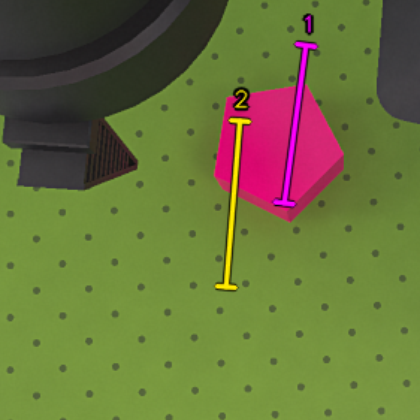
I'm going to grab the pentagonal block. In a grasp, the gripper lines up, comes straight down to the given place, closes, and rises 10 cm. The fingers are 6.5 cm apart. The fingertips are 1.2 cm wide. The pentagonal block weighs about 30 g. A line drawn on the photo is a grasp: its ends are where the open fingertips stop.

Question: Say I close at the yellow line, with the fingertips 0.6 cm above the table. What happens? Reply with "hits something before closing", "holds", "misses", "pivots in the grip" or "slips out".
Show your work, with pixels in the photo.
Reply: Open fingertips: (226, 286) and (239, 120)
Way in: a finger hits the pentagonal block at (251, 102).
Answer: hits something before closing
